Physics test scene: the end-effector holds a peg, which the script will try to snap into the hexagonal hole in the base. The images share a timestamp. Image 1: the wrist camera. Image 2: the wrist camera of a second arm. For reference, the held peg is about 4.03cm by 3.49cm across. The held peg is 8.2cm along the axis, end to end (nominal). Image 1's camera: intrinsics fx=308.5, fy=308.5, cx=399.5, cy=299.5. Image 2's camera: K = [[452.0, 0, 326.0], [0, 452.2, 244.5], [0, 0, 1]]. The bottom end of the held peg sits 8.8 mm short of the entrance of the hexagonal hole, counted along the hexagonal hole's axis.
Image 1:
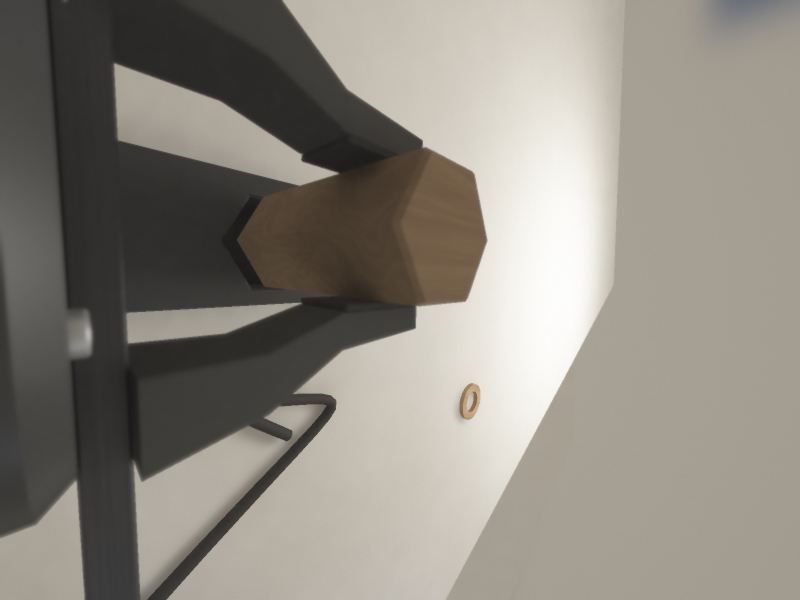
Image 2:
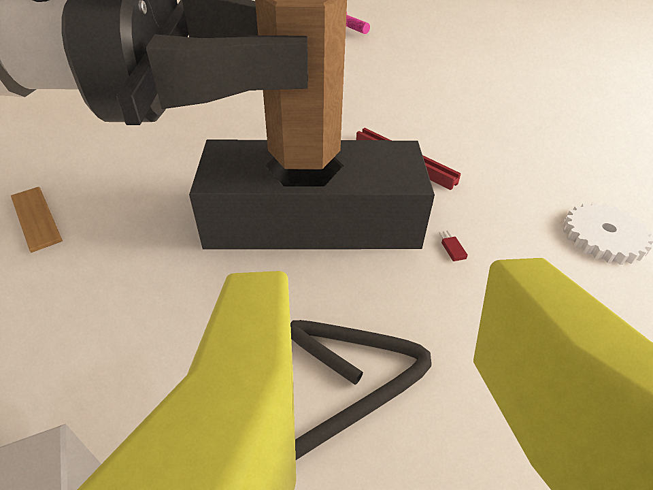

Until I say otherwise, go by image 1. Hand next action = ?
It's lined up and straight, so guide it straight in.
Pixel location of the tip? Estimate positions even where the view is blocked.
(286, 244)
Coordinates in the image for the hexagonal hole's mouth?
(276, 245)
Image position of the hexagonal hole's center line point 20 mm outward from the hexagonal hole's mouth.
(300, 243)
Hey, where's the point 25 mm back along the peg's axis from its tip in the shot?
(320, 242)
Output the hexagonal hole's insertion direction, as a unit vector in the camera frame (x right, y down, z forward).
[-0.74, -0.09, 0.67]
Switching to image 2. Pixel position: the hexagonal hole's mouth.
(304, 165)
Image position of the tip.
(304, 152)
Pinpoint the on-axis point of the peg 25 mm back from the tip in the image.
(303, 111)
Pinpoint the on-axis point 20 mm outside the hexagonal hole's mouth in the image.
(303, 134)
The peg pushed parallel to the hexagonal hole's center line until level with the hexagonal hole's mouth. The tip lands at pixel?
(304, 165)
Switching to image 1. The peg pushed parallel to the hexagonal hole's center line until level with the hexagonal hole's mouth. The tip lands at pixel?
(276, 245)
